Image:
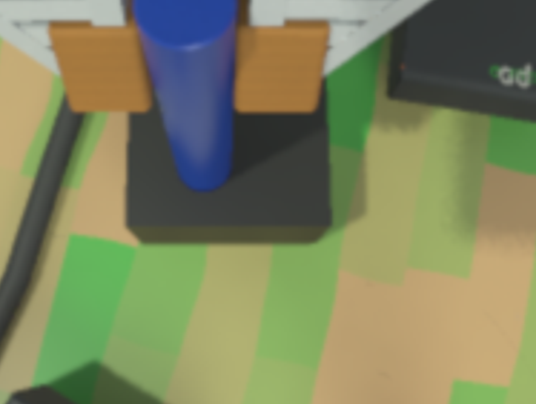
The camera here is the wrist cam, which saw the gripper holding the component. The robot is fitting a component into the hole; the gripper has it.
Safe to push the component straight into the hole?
Yes. It's lined up and straight, so guide it straight in.
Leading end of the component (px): [204, 164]
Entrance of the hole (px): [203, 165]
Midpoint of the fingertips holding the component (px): [193, 87]
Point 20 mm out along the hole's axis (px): [199, 136]
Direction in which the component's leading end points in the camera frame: [0.00, 0.28, 0.96]
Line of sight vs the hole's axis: 13°
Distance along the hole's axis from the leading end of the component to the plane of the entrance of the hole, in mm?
Unclear when looking along the axis: roughly 0 to 12 mm. A side view would settle it.
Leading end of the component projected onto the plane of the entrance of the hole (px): [204, 164]
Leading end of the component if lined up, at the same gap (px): [203, 165]
